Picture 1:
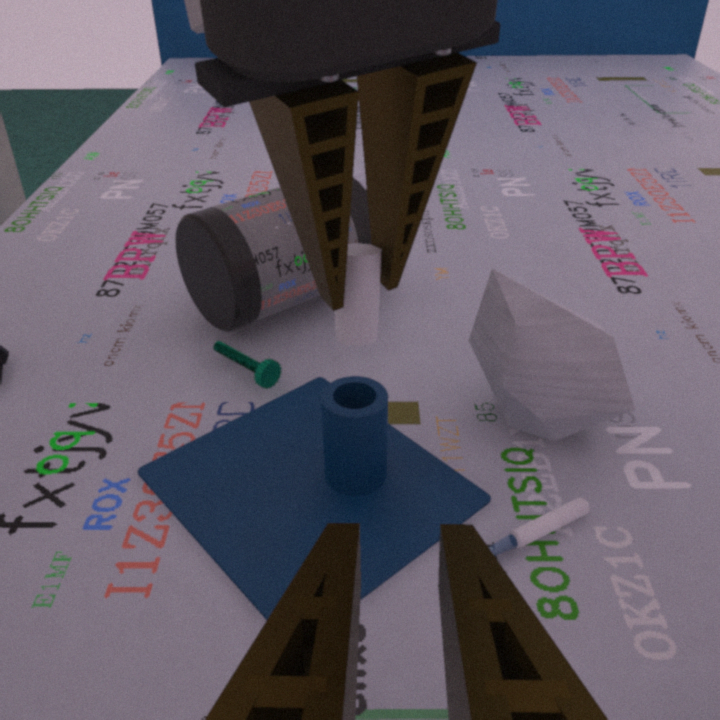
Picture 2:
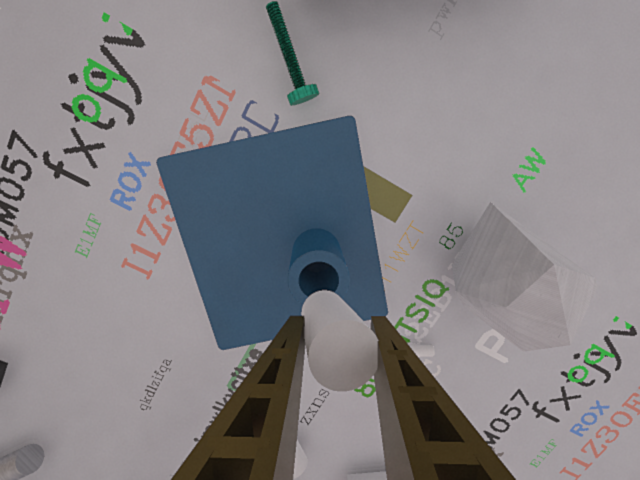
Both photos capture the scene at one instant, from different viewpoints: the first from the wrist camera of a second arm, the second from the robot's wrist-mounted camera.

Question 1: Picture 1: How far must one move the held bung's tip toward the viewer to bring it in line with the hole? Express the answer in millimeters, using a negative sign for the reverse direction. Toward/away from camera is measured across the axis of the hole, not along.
-0.1
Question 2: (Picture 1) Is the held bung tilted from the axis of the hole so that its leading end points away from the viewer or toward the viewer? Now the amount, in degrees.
12 degrees toward
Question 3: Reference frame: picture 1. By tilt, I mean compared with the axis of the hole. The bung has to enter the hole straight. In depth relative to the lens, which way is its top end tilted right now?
Away from the lens
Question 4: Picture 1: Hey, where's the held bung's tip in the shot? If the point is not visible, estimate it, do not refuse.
[356, 338]
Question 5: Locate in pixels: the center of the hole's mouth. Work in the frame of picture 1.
[354, 395]
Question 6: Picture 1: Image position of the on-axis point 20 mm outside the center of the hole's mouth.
[354, 351]
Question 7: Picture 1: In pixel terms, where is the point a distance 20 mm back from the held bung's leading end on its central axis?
[356, 284]
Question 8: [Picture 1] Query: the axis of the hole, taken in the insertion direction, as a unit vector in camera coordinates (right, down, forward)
[0.01, 0.82, 0.57]
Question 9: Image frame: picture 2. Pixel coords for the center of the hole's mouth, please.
[318, 280]
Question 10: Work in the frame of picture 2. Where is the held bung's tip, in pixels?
[323, 312]
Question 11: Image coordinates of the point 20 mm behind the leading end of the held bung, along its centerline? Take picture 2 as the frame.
[334, 335]
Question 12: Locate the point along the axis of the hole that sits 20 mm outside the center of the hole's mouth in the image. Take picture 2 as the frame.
[320, 302]
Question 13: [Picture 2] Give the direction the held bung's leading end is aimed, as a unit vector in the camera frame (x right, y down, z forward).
[-0.14, -0.08, 0.99]
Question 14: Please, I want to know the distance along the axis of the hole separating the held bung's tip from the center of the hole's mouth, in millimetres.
26.0
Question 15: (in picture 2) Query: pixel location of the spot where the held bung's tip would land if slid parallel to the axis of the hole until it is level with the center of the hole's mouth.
[320, 282]
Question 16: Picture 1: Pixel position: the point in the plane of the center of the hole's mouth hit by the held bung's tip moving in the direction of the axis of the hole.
[357, 395]
